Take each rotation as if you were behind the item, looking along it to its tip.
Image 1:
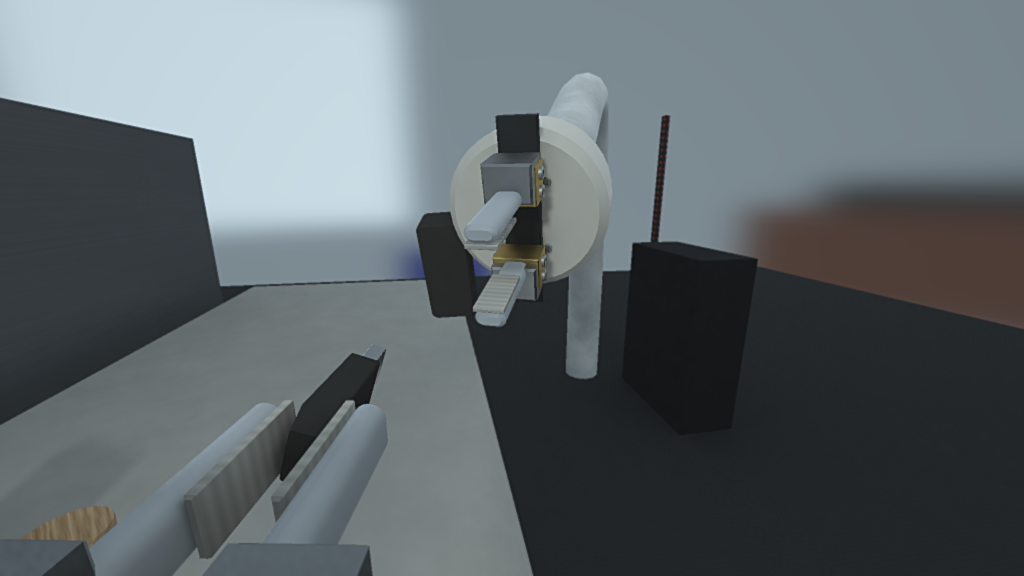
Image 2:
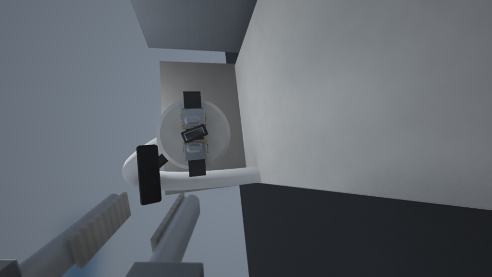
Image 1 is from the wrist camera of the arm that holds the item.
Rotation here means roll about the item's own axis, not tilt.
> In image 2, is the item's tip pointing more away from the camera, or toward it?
Toward
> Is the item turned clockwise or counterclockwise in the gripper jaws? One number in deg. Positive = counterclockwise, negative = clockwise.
-19
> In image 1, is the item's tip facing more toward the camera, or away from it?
Away
